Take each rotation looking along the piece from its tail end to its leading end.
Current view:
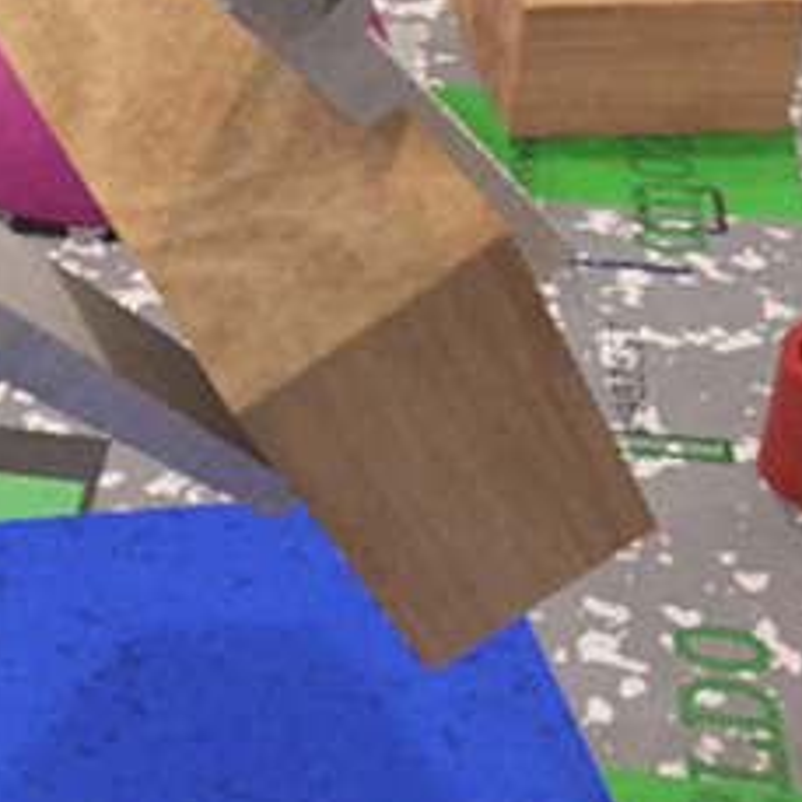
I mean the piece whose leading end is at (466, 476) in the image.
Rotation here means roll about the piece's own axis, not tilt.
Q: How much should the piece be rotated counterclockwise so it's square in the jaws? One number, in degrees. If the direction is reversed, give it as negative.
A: -14
